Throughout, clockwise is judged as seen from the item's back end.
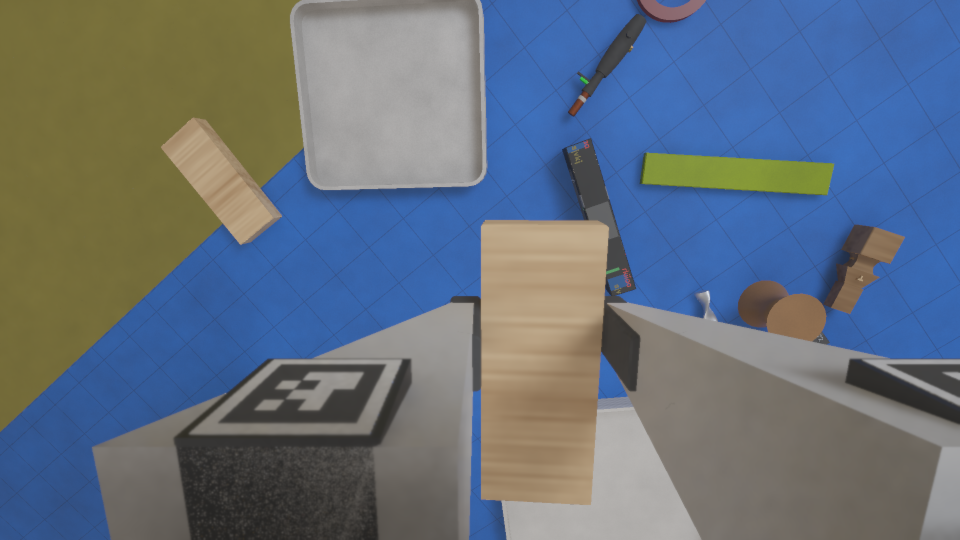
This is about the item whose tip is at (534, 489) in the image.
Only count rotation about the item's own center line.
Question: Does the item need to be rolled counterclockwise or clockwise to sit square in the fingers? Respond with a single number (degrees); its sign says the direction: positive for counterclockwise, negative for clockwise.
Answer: 4
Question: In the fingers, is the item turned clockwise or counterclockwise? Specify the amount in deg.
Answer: 4° clockwise
